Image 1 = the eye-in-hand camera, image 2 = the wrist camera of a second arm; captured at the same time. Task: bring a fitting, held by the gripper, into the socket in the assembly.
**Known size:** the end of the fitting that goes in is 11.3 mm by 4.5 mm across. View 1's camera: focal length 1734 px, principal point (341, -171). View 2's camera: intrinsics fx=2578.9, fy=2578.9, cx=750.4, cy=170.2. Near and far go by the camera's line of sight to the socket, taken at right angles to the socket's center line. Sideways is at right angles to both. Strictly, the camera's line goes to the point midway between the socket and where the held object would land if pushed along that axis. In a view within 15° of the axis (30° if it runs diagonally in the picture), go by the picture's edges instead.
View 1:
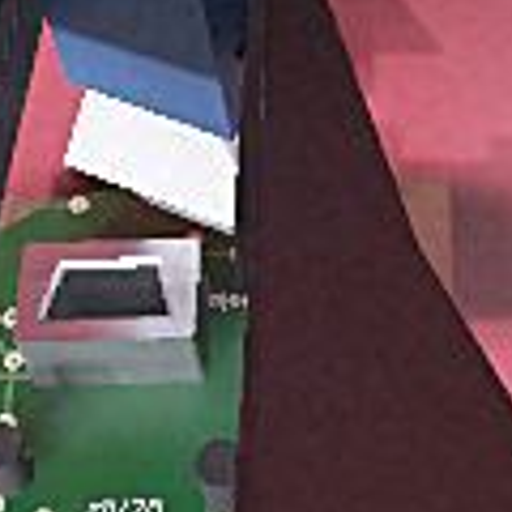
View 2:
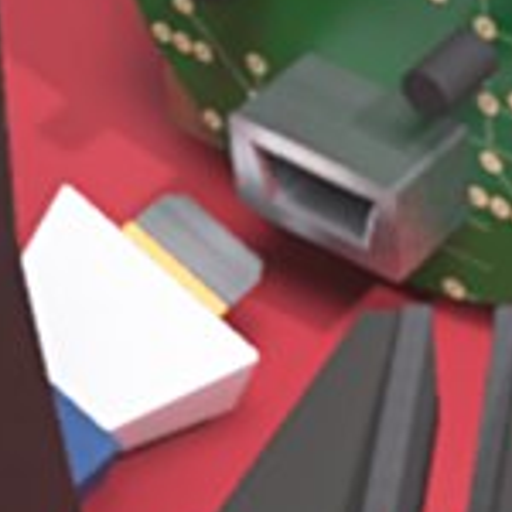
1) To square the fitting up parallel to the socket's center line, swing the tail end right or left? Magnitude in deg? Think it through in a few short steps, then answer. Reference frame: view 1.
Leading end at (199, 204)
30 mm back along its center line: (156, 34)
If it were straight, that would be at (156, 34)
The difference has a component of 0.0 px left
At about 11.27 px/mm, that's 0.0 / 11.27 = 0.0 mm
Its tail end leans asin(0.0 / 30) = 0° that way
Final answer: 0°
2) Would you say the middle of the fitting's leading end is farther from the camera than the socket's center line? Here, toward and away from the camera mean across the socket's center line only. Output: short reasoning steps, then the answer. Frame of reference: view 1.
View 1: leading end at (199, 204), socket at (107, 289)
View 2: leading end at (219, 238), socket at (315, 198)
Let g be the gap along the axis, d the offset away from view 1's camera, and s the offset to the right in view 1
s ≈ 11.3 mm
In view 1 it looks 4.4 mm out along the axis: 0.49 g + 0.87 d - 0.05 s = 4.4
In view 2 it looks 8.7 mm out along the axis: 0.85 g + 0.3 d + 0.44 s = 8.7
Solving: g = 3.0 mm, d = 4.0 mm
Final answer: yes
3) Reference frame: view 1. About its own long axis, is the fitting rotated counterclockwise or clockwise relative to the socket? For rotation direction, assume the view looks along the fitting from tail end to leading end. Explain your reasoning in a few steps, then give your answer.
Across its leading end, its midline runs from (161, 190) to (238, 219)
Matched to the socket, that would run from (156, 205) to (242, 202)
So it's rolled about 24° clockwise
Final answer: clockwise
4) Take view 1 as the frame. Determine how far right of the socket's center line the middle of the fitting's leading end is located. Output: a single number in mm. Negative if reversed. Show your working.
Leading end at (199, 204), socket at (107, 289)
Gap along the axis ≈ 2.9 mm
Pushed straight in, it lands at (203, 218)
Its miss has a component of 112.4 px right
Scale that way ≈ 9.94 px/mm
Offset = 112.4 / 9.94 = 11.3 mm
Final answer: 11.3
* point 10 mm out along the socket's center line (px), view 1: (89, 240)
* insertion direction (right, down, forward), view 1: [0.07, 0.67, 0.74]
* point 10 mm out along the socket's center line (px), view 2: (238, 265)
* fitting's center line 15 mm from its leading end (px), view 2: (102, 339)
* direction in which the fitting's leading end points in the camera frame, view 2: [0.54, -0.55, 0.64]
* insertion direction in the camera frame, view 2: [0.54, -0.55, 0.64]
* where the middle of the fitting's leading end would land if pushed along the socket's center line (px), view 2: (240, 220)
